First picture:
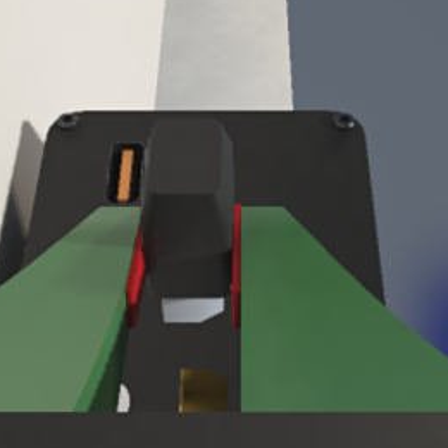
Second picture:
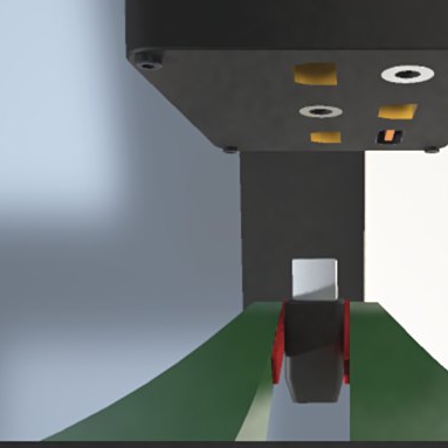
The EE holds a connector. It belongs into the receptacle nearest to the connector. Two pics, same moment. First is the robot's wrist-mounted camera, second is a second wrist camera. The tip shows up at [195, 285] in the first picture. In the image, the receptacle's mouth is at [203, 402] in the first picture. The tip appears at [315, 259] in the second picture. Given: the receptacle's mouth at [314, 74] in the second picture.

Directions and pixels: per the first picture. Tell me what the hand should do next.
It's lined up and straight, so slide it straight in.
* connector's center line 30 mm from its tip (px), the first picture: [186, 167]
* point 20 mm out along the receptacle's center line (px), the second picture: [314, 161]
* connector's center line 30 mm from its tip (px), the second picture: [316, 385]
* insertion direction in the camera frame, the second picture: [0.00, -1.00, -0.06]
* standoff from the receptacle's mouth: 42.7 mm
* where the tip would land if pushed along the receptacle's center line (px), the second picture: [314, 74]
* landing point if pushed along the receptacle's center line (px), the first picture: [203, 403]
